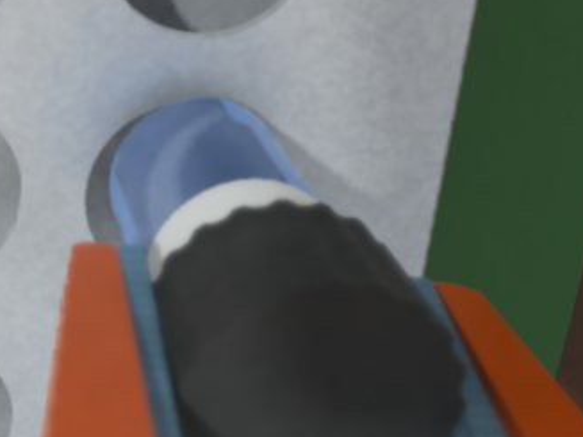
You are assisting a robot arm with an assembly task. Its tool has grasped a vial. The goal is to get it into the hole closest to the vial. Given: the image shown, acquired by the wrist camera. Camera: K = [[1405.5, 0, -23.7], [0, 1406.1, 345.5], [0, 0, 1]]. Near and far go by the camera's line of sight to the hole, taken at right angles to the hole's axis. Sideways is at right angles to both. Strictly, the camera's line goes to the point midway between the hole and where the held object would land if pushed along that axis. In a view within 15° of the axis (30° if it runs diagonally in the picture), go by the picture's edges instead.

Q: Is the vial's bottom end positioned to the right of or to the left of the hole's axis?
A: Right

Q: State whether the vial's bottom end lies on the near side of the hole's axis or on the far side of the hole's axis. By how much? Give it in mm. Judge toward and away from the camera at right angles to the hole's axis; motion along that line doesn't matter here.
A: Near side, 2.3 mm

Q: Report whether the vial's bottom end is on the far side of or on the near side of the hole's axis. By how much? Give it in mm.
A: Near side, 2.3 mm

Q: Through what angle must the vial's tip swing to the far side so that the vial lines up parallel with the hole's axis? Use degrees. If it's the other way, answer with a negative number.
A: 1.3

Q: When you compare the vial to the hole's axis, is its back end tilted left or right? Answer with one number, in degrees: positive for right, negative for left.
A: 2.2

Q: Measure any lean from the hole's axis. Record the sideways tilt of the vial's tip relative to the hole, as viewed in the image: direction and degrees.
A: Left, 2.2°
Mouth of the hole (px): [184, 197]
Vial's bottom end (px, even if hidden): [193, 175]
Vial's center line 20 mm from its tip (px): [242, 270]
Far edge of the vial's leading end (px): [217, 239]
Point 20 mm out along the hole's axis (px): [220, 292]
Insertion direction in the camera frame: [-0.02, -0.48, 0.88]
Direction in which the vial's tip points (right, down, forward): [-0.06, -0.48, 0.88]
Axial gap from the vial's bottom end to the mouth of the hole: 1.4 mm
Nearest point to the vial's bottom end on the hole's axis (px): [186, 203]
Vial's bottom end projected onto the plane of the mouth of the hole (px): [190, 170]
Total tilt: 2.5°
